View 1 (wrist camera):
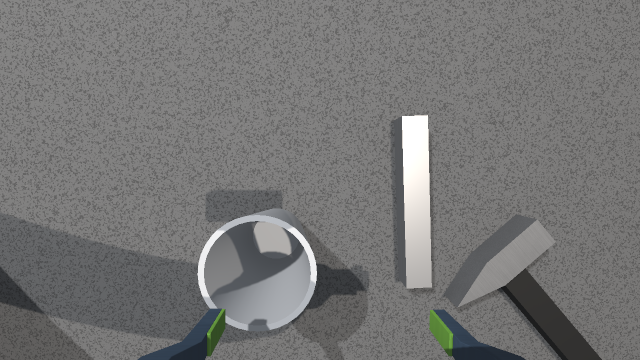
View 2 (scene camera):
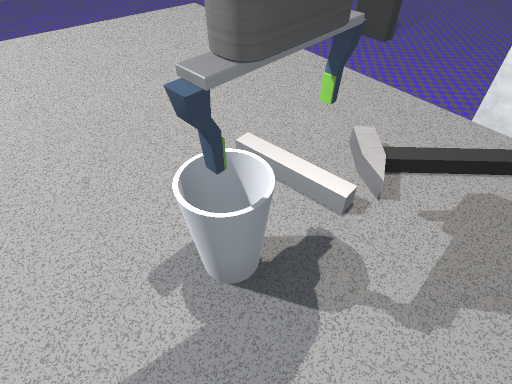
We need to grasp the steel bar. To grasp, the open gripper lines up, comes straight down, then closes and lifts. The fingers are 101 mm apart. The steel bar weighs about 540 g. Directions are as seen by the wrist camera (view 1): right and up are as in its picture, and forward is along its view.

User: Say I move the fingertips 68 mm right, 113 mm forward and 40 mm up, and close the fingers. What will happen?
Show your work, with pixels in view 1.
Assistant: Open fingertips: (344, 212) and (457, 213)
Their height above the table: 7 mm
Way in: clear.
The fingers overlap it by 16 mm from their tips.
Width at the pads: 21 mm
Once gripped, the pads press on it head-on.
Weight: about 540 g
Center of mass: (412, 201), 11 mm horizontally from the middle of where it's gripped
The pads can hold that.
Answer: It's held firmly, and lifts cleanly.
